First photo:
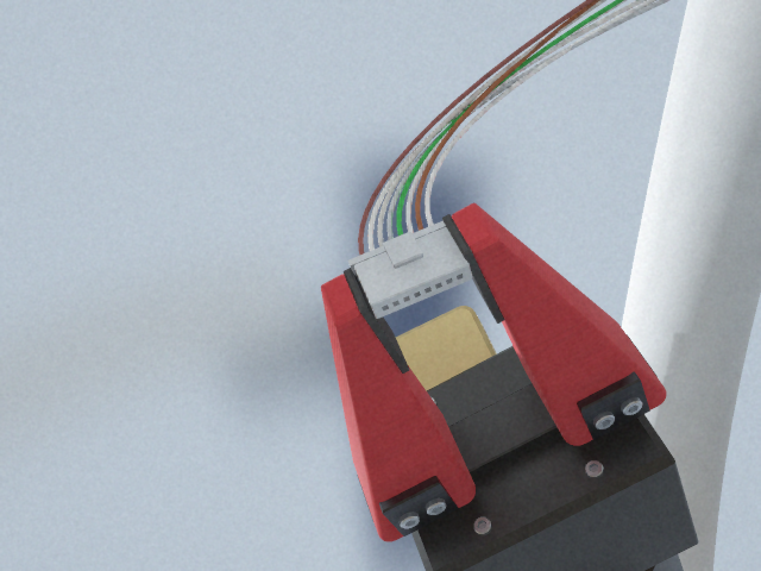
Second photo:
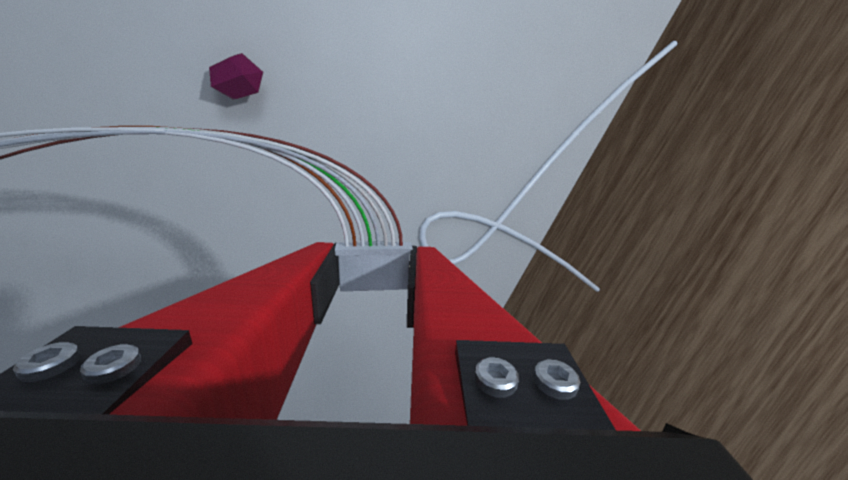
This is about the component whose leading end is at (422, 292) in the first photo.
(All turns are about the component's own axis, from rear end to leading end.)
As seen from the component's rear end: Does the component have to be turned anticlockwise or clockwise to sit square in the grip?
clockwise
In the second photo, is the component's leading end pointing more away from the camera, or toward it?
away
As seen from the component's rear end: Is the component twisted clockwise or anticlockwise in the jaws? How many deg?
anticlockwise, 8.4°
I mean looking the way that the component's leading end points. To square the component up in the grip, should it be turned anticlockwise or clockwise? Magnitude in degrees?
clockwise, 8.4°
